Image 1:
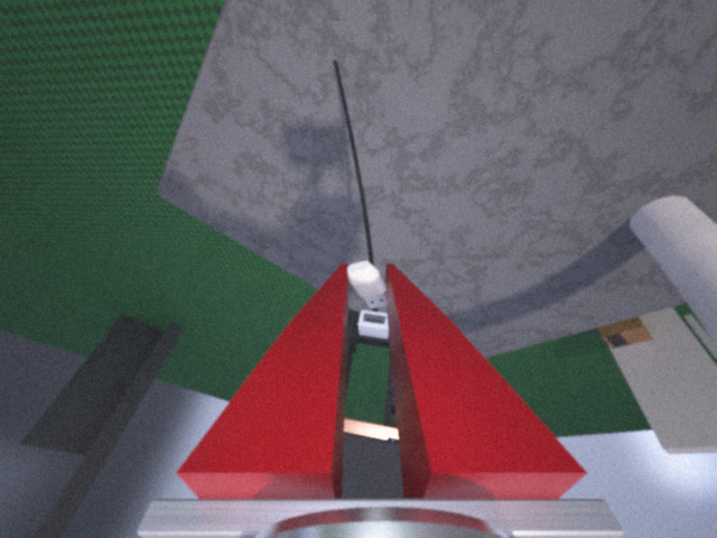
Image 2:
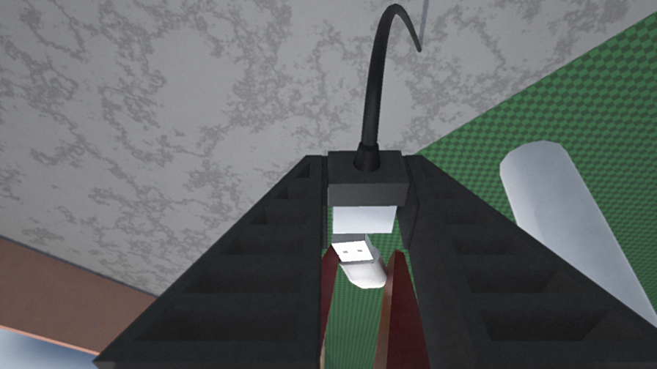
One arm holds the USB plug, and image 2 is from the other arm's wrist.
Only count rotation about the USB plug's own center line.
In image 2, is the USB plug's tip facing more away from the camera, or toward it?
Toward
